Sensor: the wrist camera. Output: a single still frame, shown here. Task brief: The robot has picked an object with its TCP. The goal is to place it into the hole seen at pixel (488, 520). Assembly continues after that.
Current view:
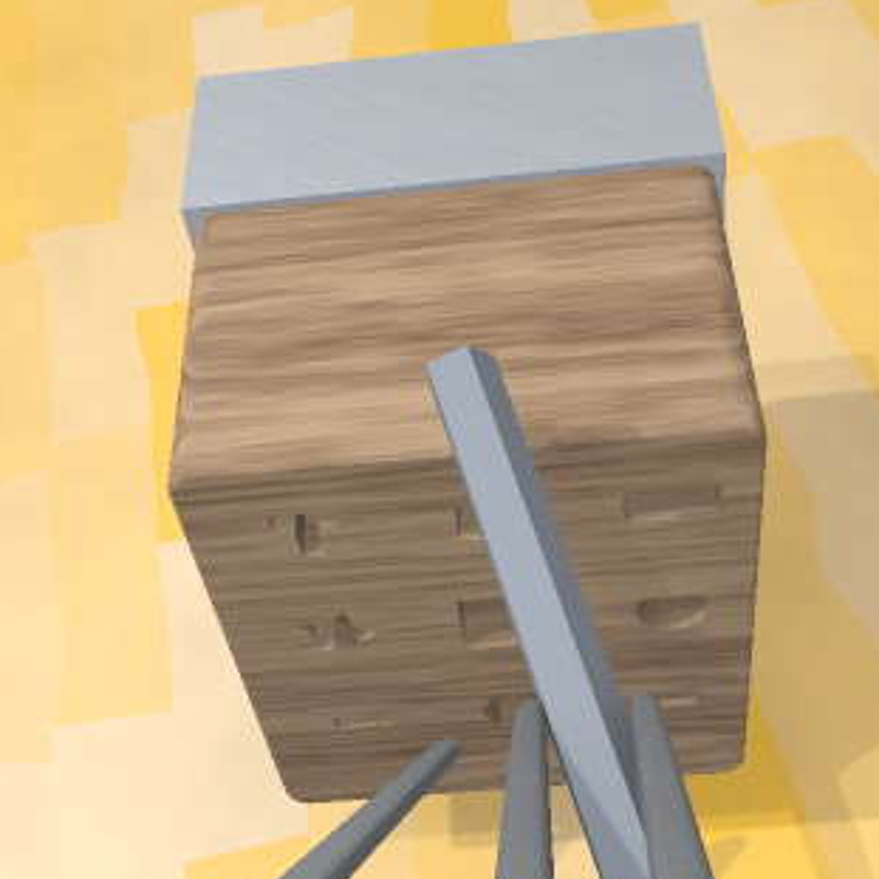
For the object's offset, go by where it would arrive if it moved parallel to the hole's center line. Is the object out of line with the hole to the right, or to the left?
left

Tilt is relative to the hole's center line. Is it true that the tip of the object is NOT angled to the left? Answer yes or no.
no

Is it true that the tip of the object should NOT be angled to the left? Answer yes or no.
yes

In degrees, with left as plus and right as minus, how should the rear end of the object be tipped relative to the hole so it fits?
+15°

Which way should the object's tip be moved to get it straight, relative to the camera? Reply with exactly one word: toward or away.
away

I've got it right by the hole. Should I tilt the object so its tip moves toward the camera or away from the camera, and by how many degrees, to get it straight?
Tip away from the camera, 12°

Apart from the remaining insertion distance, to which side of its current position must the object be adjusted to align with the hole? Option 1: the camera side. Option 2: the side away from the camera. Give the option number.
2
